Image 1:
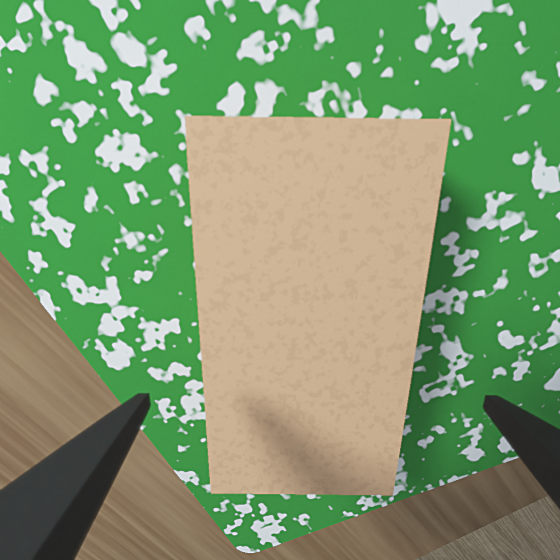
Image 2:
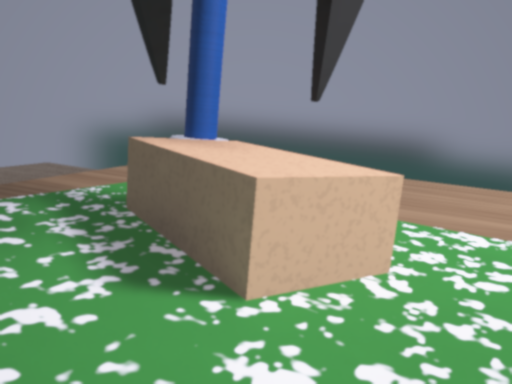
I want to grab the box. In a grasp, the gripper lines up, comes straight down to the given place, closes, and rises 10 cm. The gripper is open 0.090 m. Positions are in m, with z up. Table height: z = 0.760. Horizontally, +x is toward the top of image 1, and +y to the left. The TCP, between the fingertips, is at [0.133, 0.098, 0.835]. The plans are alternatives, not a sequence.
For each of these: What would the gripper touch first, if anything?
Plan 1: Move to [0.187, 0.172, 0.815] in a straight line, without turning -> Nothing
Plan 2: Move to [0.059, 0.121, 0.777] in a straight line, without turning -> The box
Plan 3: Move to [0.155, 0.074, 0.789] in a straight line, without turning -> The box
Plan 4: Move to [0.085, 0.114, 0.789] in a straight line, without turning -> The box
